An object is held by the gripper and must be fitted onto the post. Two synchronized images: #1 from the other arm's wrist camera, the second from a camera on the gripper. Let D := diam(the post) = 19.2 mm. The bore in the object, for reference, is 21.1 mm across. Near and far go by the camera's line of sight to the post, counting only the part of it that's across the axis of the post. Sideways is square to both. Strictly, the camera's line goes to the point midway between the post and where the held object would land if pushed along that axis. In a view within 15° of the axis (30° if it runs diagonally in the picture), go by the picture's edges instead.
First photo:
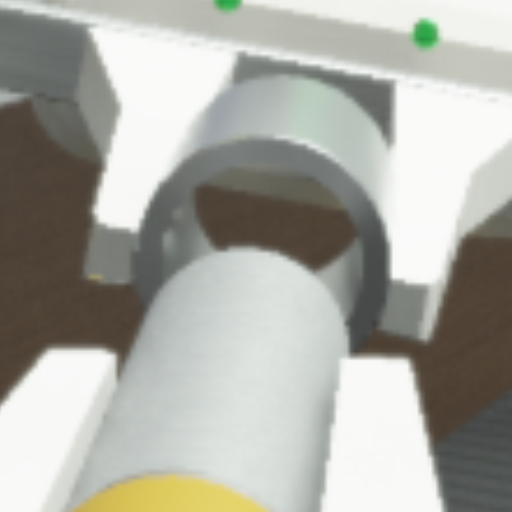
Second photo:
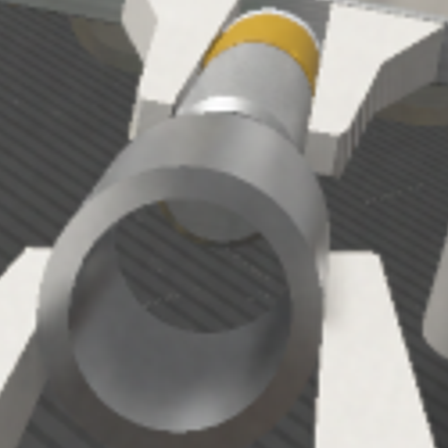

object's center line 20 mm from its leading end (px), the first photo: [280, 194]
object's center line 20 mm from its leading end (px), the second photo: [182, 307]
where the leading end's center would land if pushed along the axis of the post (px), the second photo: [229, 180]
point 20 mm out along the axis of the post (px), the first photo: [269, 260]
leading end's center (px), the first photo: [261, 264]
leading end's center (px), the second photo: [209, 235]

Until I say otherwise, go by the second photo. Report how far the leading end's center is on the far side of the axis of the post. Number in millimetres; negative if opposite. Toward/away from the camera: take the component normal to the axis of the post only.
+0.3
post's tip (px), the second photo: [224, 175]
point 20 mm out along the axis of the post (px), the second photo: [203, 229]
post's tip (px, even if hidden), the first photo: [246, 347]
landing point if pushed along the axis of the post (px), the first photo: [237, 352]

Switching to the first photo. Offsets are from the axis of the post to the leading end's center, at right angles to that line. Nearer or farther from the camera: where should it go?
nearer
